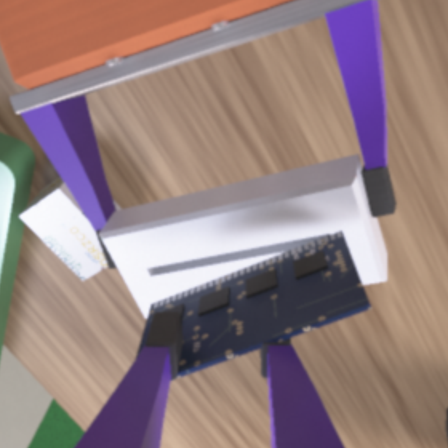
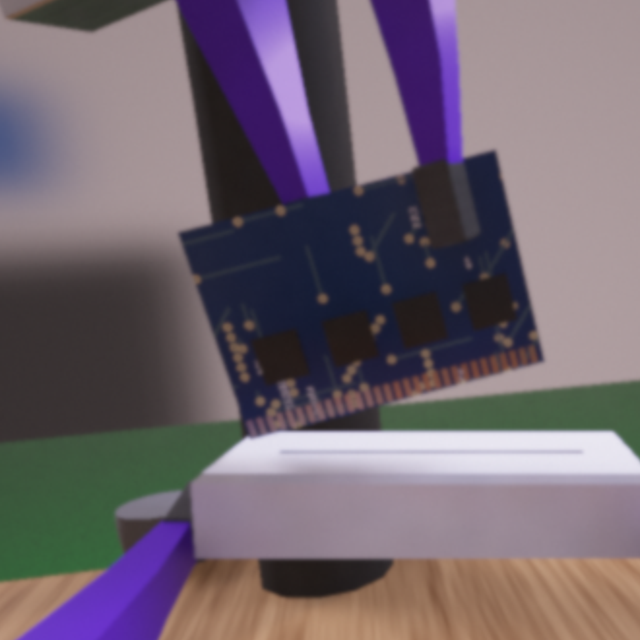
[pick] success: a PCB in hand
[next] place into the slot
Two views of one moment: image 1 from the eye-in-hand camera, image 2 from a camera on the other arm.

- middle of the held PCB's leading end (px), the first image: (244, 269)
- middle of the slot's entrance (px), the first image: (234, 256)
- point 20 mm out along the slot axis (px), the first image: (220, 296)
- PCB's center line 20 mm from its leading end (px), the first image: (244, 303)
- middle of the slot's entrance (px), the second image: (431, 452)
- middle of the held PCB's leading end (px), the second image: (398, 400)
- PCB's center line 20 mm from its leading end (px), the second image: (370, 304)
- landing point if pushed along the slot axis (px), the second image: (398, 454)
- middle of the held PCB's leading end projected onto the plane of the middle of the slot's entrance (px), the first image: (251, 248)
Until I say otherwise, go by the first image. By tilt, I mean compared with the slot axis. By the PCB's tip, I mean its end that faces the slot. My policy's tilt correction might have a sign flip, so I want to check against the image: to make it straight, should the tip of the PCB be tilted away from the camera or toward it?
The tip should be tilted toward the camera.
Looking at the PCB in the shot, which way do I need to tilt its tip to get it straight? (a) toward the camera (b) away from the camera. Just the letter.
a
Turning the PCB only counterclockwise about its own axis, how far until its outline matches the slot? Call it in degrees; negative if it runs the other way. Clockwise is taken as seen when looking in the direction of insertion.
-4
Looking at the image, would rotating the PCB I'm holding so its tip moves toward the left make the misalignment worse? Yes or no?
Yes
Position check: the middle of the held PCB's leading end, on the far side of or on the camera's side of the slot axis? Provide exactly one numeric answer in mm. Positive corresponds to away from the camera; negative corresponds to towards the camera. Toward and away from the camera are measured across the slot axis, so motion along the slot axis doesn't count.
-5.1
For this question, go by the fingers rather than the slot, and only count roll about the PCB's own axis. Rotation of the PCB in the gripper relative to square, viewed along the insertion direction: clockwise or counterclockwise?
Counterclockwise
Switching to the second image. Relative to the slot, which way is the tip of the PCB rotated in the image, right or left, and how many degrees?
Right, 15 degrees
